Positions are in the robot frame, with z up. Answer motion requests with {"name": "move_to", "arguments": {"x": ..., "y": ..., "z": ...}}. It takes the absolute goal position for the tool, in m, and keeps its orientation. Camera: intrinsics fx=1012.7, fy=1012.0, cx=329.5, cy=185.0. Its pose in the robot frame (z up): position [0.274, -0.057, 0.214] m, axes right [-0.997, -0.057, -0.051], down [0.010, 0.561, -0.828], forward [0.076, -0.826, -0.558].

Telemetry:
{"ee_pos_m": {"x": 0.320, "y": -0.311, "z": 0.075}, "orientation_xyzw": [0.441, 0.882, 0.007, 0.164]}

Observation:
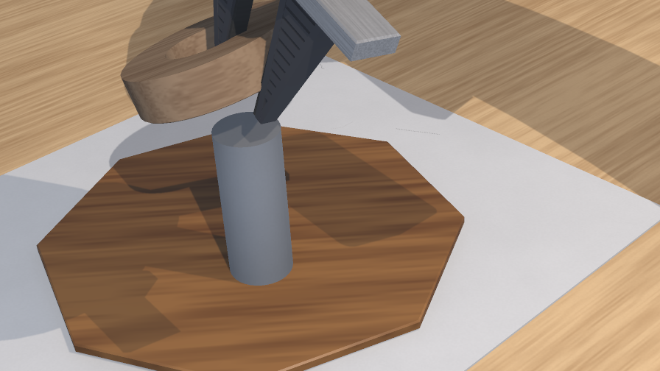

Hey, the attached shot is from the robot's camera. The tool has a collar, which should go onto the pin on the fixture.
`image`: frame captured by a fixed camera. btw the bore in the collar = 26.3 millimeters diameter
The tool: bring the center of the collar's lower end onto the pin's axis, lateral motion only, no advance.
{"name": "move_to", "arguments": {"x": 0.315, "y": -0.310, "z": 0.075}}
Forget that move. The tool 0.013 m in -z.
{"name": "move_to", "arguments": {"x": 0.320, "y": -0.311, "z": 0.062}}
